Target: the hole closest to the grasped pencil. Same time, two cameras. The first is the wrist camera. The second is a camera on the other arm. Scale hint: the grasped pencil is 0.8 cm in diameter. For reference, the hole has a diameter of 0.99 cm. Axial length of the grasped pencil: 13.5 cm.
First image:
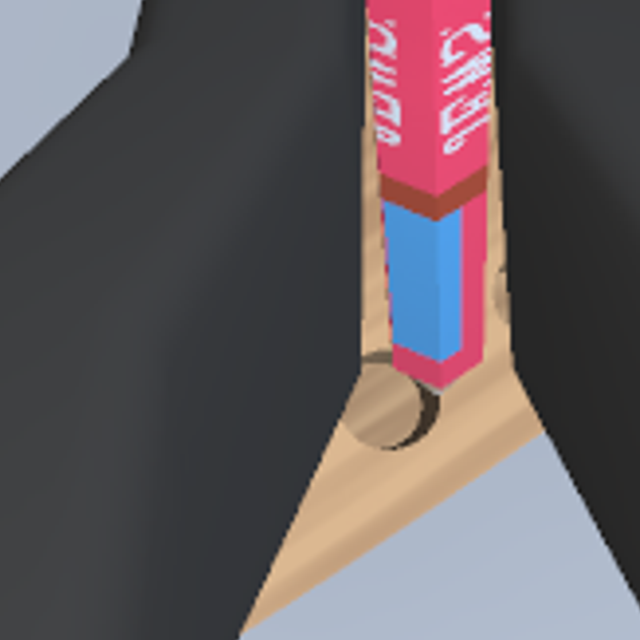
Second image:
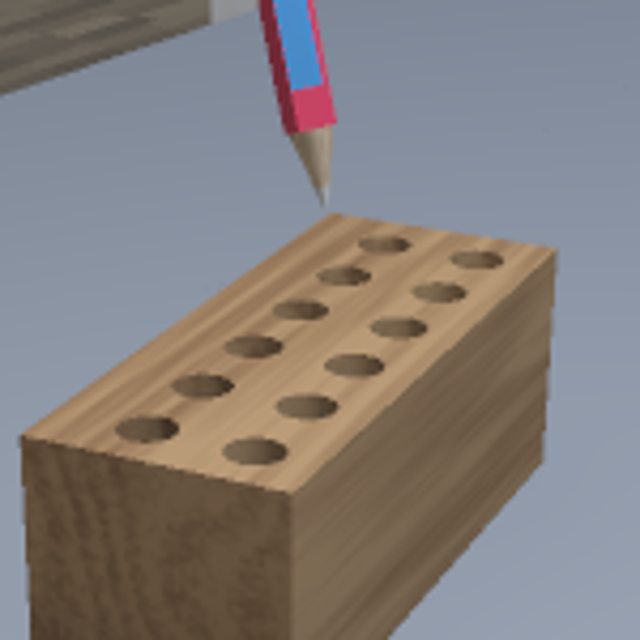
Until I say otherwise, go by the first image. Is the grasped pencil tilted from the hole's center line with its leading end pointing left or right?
right

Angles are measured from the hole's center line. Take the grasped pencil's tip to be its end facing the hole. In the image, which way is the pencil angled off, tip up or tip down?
Tip down
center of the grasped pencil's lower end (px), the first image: [437, 391]
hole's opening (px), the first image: [388, 399]
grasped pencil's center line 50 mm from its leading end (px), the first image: [430, 127]
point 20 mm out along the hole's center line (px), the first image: [396, 395]
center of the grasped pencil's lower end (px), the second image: [326, 206]
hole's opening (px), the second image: [307, 406]
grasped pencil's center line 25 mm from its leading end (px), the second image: [292, 38]
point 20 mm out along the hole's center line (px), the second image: [308, 286]
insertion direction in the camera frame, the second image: [0.01, 0.88, 0.47]
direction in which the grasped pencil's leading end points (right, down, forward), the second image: [0.21, 0.95, 0.23]
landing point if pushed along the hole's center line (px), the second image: [322, 402]
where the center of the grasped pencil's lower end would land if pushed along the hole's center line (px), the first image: [419, 398]

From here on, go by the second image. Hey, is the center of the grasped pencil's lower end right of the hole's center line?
yes

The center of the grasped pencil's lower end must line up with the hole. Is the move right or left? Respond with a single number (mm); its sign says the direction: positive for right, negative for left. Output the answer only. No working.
-2.5
